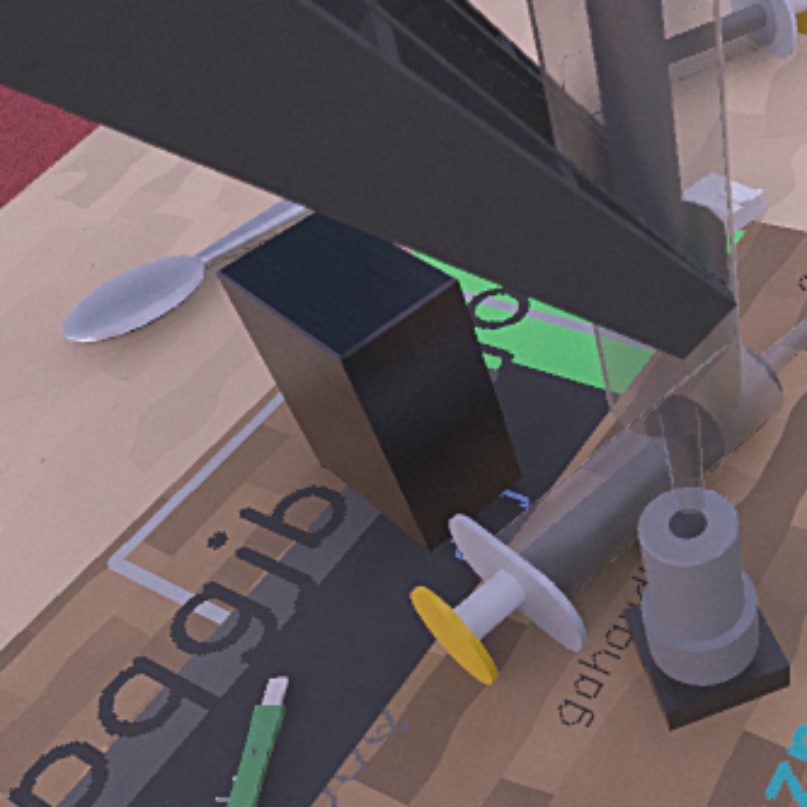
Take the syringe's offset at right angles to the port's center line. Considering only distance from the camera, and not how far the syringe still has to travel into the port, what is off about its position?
It is too far from the camera

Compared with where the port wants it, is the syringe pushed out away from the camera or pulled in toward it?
Pushed out

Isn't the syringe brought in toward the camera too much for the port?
No

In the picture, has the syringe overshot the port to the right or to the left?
It has overshot to the right.

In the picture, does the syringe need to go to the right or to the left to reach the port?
It needs to go to the left.
